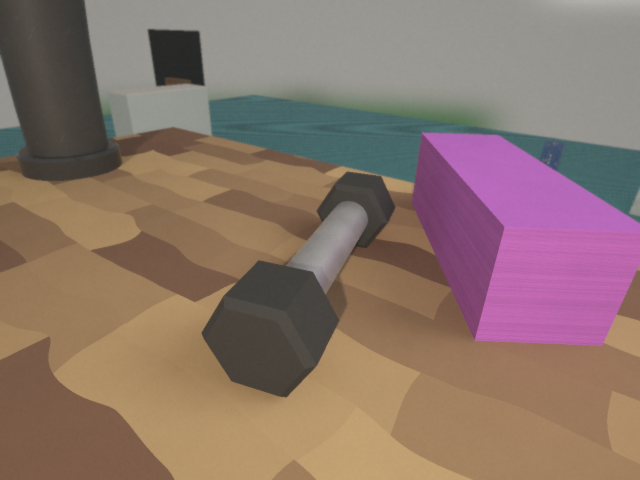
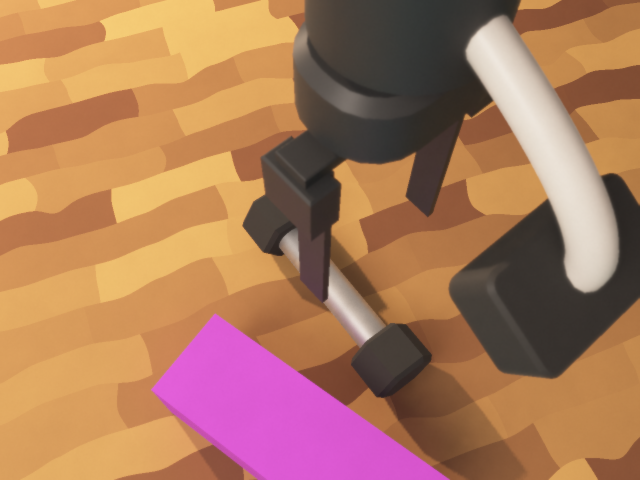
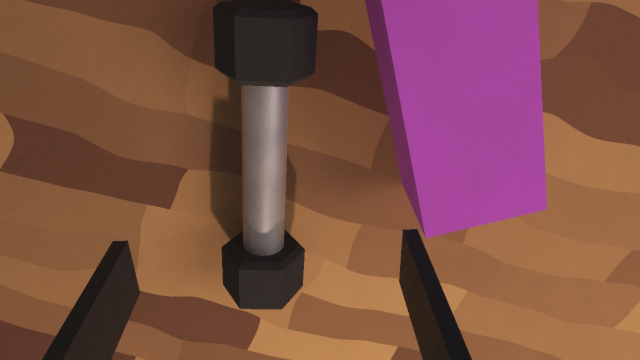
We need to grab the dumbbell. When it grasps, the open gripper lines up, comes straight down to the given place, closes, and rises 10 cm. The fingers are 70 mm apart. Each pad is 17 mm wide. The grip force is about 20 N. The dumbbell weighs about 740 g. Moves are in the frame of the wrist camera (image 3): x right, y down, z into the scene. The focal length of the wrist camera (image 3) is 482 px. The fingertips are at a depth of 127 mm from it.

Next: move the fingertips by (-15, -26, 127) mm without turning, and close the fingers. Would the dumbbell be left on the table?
Yes.

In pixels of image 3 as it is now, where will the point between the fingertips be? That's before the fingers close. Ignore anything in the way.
(266, 170)

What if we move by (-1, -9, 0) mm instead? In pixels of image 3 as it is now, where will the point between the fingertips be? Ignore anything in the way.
(266, 226)

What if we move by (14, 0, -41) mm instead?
(323, 300)

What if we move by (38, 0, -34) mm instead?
(448, 291)

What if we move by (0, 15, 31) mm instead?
(278, 290)

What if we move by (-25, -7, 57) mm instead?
(219, 217)

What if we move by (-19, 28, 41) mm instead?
(228, 321)

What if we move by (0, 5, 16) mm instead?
(274, 267)

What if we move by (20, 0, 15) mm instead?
(343, 252)
